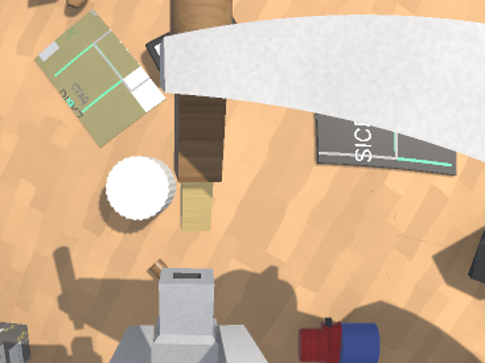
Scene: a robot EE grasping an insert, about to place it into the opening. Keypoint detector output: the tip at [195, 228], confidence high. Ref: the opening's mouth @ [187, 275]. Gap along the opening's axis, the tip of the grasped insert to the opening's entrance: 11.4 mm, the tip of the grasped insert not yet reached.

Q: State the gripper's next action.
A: Swing the insert's back end 11° further from the camera, pivoting on its tip. Roll it 9° clockwise, as seen from its back end. Move the insert 2 mm to the left and 2 mm further from the camera. Then slide it straight in.
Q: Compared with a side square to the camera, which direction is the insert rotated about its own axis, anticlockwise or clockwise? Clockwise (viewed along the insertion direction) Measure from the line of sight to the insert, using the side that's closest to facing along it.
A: anticlockwise
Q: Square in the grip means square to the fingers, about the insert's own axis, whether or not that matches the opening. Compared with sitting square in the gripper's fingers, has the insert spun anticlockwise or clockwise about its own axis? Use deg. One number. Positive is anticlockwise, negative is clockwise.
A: 30
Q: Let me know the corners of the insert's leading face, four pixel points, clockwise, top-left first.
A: [180, 225], [207, 224], [210, 231], [181, 231]
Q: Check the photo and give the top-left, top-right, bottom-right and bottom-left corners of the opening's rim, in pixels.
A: [173, 272], [200, 273], [201, 278], [172, 278]
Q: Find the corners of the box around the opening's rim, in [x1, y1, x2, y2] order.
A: [172, 272, 201, 278]
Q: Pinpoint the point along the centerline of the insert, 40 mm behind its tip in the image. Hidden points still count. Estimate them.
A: [200, 21]
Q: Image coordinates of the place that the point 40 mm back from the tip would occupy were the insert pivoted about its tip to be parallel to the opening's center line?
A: [194, 25]
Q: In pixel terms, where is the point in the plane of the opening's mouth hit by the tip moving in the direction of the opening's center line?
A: [194, 280]
